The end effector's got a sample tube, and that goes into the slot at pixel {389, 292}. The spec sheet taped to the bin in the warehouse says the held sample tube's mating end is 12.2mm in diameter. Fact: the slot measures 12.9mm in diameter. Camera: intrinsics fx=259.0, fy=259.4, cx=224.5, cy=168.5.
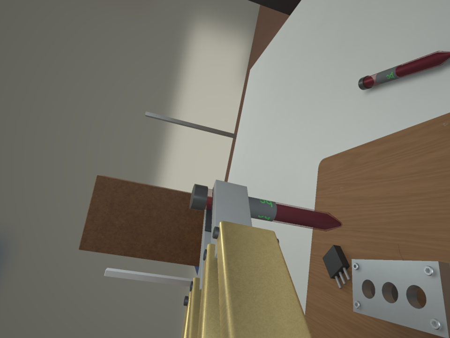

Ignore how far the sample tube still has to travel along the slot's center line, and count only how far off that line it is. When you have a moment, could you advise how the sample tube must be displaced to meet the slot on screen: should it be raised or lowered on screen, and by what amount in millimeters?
Lowered, 37.7 mm

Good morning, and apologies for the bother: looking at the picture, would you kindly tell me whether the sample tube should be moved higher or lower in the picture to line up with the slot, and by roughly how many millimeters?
Lower, by 37.7 mm

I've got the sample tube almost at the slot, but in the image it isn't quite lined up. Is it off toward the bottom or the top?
top
